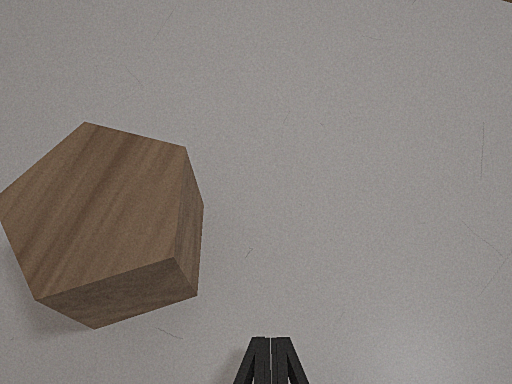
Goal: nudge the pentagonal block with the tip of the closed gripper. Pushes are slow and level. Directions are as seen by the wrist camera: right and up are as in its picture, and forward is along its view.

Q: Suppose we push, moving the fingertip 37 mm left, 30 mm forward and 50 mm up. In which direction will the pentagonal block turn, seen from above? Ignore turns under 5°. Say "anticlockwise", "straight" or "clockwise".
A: anticlockwise

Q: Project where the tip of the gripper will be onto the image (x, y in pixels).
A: [177, 195]

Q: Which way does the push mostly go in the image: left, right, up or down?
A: up

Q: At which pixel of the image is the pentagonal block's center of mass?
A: [117, 226]
